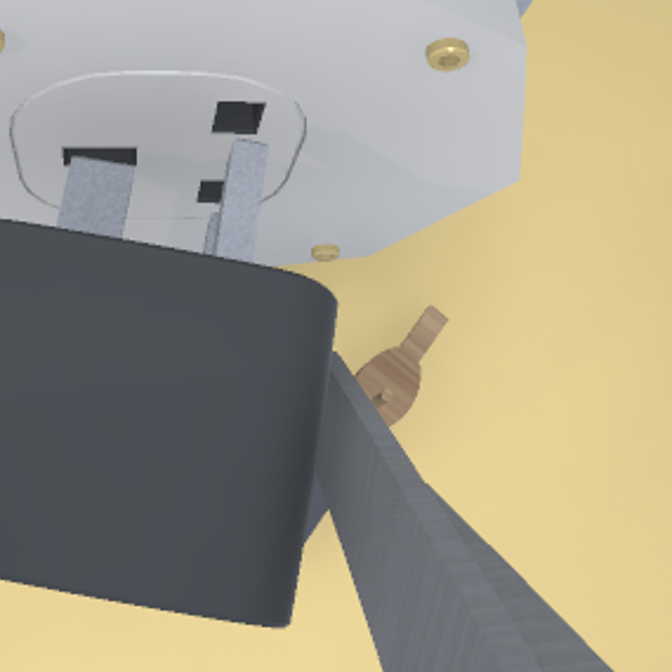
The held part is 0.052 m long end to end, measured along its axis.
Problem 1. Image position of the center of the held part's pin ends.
(161, 175)
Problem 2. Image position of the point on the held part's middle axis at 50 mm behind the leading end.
(87, 570)
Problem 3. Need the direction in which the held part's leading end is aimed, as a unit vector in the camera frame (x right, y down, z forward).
[0.18, -0.97, 0.18]
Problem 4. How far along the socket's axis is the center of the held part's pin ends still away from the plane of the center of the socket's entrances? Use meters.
0.0045 m
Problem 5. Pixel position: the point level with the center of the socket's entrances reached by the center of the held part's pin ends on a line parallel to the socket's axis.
(160, 144)
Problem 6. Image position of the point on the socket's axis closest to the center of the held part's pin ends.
(156, 187)
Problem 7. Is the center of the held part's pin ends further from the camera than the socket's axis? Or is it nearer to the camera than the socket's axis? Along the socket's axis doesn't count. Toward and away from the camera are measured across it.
nearer
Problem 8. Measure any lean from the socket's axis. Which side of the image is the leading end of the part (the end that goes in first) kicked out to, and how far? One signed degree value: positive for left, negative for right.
-11°
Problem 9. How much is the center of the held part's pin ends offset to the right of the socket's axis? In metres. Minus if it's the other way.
+0.0006
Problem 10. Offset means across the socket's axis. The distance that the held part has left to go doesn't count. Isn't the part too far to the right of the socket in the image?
Yes
